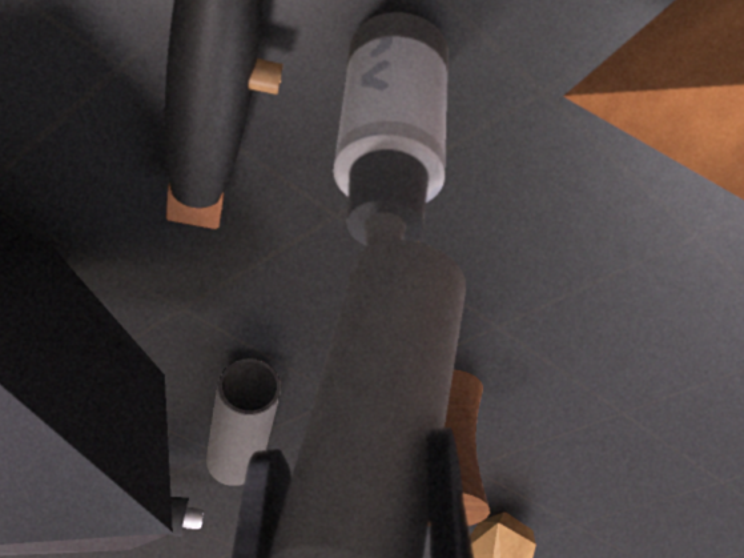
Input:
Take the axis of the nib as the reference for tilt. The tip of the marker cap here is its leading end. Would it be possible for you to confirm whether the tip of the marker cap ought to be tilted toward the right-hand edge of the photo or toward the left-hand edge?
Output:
It ought to be tilted toward the left-hand edge.

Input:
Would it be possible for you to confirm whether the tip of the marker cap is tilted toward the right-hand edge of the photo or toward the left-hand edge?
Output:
It is tilted toward the right-hand edge.

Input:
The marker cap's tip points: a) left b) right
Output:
b

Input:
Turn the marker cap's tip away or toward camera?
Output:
toward

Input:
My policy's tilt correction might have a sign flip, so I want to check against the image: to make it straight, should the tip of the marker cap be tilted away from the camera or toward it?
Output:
The tip should be tilted toward the camera.

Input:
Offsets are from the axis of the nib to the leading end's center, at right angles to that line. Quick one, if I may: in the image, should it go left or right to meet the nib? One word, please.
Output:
left

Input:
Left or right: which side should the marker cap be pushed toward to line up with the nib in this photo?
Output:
left

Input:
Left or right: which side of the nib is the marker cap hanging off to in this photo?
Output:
right
